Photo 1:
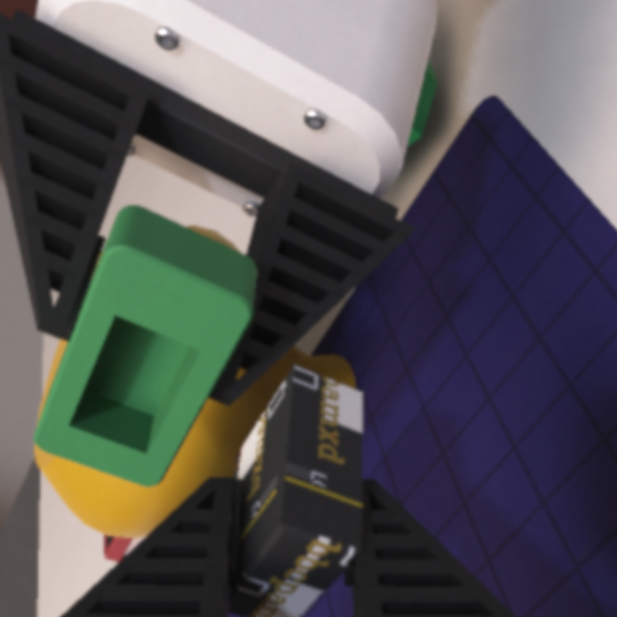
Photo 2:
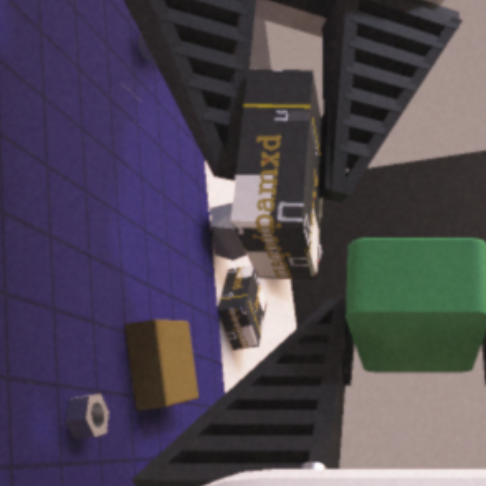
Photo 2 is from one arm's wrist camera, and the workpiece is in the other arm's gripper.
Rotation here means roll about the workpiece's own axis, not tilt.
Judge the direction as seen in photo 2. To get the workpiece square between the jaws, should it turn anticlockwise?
No

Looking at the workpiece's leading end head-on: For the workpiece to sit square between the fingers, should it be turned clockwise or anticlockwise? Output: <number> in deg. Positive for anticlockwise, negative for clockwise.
-25
